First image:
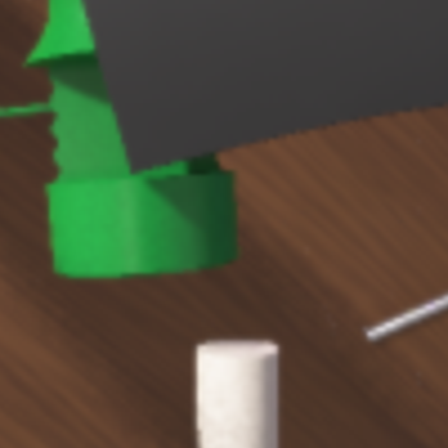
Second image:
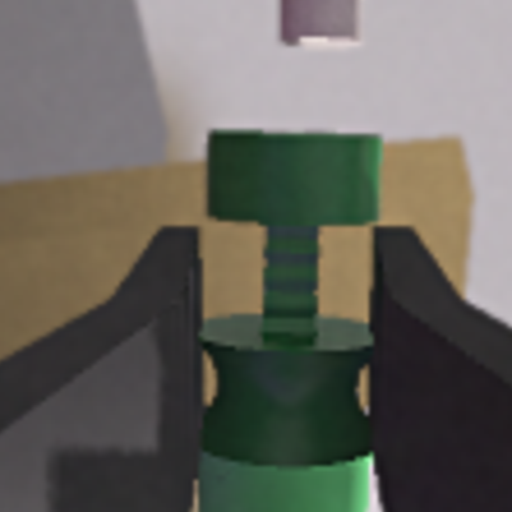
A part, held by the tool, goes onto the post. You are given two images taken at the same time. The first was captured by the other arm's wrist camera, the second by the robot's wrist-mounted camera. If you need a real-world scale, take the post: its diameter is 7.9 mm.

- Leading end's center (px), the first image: [146, 264]
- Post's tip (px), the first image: [237, 348]
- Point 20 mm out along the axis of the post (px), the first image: [237, 141]
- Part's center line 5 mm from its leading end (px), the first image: [143, 213]
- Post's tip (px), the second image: [320, 43]
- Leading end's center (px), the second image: [294, 131]
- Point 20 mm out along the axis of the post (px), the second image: [315, 256]
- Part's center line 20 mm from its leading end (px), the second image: [288, 326]
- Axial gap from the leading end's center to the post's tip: 8.1 mm
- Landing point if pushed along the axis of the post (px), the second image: [296, 52]
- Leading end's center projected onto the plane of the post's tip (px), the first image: [148, 344]

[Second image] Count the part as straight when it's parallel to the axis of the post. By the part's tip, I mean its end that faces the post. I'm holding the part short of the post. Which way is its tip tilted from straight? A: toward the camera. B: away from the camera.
A

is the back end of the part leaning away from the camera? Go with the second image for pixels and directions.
yes

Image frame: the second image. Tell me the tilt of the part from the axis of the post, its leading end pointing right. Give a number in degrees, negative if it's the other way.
0

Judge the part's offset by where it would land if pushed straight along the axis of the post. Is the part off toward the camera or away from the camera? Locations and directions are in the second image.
away from the camera

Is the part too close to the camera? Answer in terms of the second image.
No.

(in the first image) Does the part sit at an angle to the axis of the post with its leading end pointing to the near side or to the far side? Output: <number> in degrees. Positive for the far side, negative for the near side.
-1
